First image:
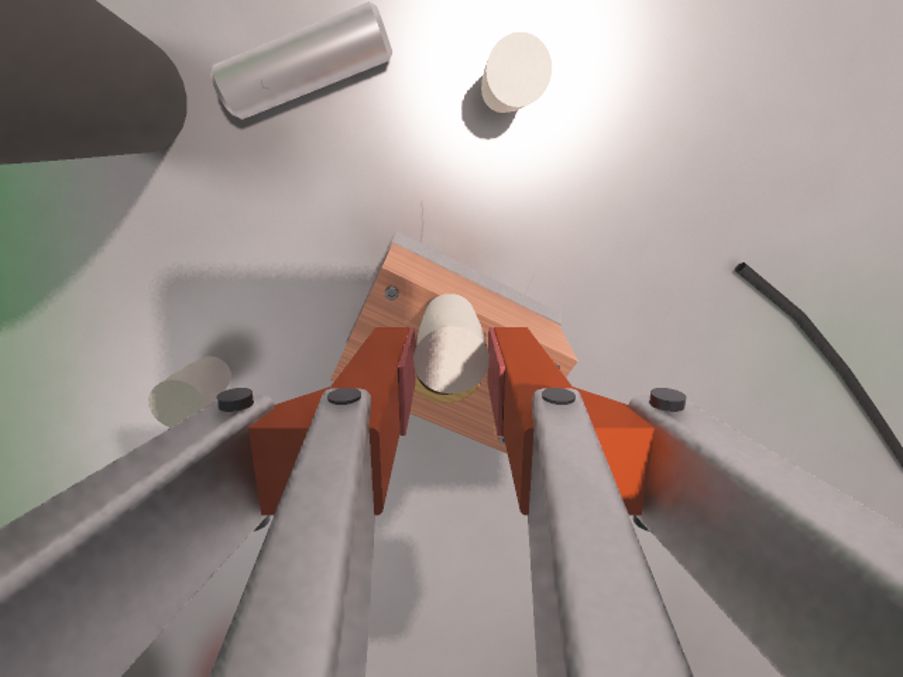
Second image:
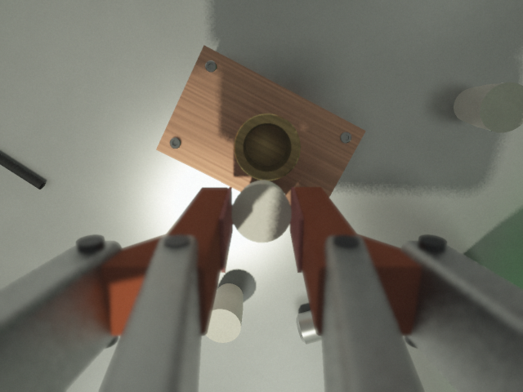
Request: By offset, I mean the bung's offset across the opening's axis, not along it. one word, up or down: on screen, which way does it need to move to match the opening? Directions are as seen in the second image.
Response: up

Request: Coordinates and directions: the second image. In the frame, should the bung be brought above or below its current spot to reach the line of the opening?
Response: Above

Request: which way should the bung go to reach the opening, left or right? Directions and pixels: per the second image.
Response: right

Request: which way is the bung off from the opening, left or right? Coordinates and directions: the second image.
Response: left

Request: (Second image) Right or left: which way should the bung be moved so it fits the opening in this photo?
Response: right
